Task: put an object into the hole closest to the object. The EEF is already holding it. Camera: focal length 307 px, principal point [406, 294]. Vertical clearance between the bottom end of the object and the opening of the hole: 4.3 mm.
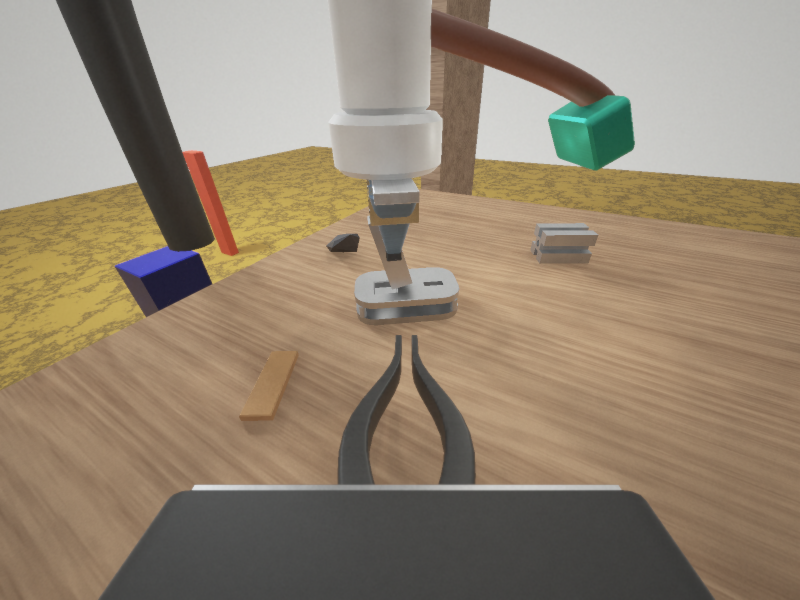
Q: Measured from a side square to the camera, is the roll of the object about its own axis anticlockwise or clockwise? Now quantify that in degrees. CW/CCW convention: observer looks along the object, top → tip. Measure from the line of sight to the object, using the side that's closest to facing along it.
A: clockwise, 3 deg
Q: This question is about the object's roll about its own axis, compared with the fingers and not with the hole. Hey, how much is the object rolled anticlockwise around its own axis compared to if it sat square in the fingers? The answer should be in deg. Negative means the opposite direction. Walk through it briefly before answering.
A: Across its tip, its midline runs from [391, 284] to [411, 277]
Square in the fingers, that would run from [390, 284] to [411, 278]
So it's rolled about 1° anticlockwise
So: 1
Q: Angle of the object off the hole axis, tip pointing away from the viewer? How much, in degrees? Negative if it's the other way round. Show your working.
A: If it were straight, the object would be seen about 59° from end-on
It's seen about 59° from end-on
Its top leans 59 - 59 = 0°
So: 0
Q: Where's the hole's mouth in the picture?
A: [385, 286]
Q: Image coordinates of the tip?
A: [401, 281]
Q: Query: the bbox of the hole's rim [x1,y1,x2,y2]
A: [374, 280, 397, 293]
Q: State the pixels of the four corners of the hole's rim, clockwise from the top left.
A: [374, 282], [395, 280], [397, 292], [374, 293]
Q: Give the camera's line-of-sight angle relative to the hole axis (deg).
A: 58 deg
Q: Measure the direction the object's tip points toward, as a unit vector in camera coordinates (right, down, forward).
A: [0.26, 0.79, 0.56]
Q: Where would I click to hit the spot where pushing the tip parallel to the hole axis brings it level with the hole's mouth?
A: [401, 285]
